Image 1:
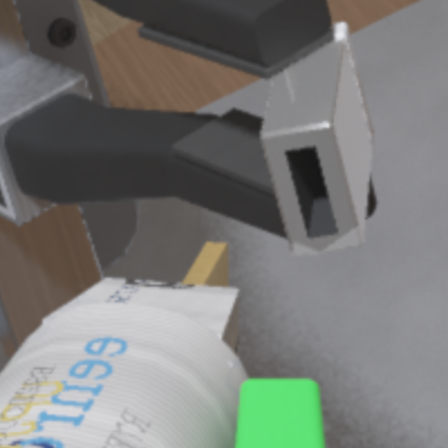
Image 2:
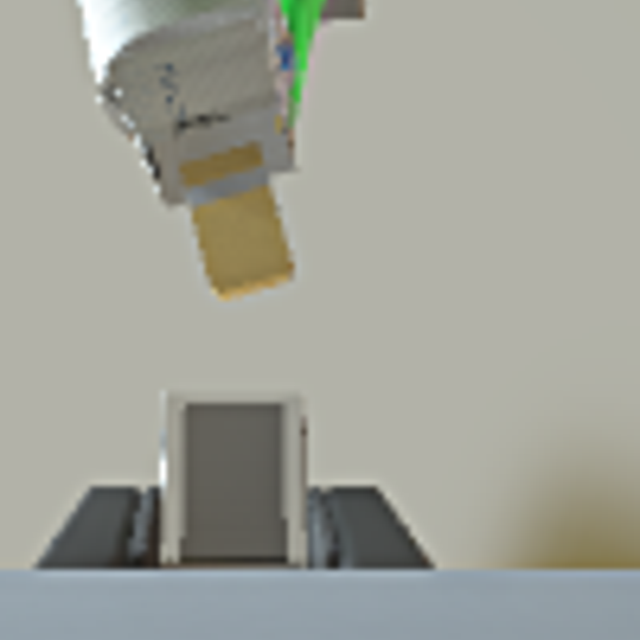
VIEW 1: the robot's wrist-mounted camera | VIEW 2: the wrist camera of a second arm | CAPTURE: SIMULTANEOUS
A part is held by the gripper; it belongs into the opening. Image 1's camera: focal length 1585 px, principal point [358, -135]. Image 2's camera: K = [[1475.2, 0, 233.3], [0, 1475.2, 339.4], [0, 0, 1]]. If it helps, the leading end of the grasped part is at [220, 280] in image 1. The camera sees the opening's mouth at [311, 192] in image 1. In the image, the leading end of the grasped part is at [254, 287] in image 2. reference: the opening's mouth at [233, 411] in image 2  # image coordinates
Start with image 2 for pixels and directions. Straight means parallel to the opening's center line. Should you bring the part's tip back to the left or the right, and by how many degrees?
The left, 12°

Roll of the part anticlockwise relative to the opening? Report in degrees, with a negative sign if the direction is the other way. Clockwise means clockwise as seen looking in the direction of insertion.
-13

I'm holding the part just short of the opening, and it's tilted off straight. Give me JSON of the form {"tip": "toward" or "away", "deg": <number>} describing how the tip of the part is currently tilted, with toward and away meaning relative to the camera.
{"tip": "away", "deg": 3}

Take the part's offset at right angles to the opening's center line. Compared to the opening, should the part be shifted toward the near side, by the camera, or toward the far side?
Toward the far side, 8.9 mm.
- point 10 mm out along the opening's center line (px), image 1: [303, 247]
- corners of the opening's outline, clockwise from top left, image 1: [284, 150], [315, 145], [338, 233], [308, 238]
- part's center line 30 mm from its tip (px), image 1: [136, 434]
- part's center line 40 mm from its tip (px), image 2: [186, 31]
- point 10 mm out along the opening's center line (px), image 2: [233, 337]
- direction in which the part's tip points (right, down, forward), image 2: [0.20, 0.81, -0.56]
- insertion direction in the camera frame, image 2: [0.00, 0.80, -0.60]
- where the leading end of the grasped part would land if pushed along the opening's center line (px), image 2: [255, 362]
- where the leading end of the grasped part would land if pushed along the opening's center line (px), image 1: [233, 224]

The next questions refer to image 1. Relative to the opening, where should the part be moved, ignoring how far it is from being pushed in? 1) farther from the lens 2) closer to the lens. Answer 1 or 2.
2

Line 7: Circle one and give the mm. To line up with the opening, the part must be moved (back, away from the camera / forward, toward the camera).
Forward, toward the camera, 5.6 mm
